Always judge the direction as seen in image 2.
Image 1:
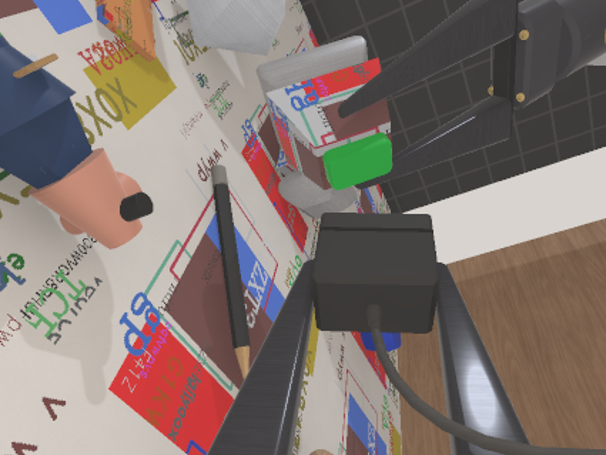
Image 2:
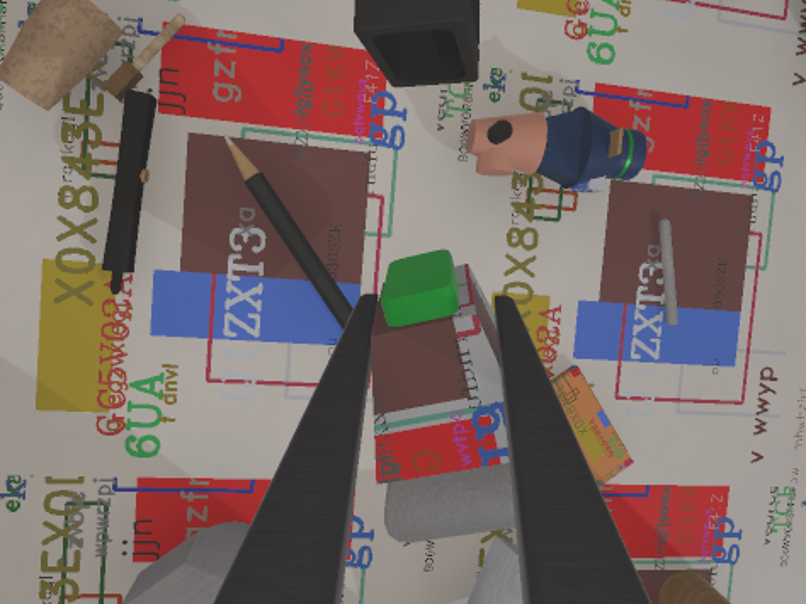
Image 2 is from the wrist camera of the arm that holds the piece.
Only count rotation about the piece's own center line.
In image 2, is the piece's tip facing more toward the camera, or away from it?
Toward
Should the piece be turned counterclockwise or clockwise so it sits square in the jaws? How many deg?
0°
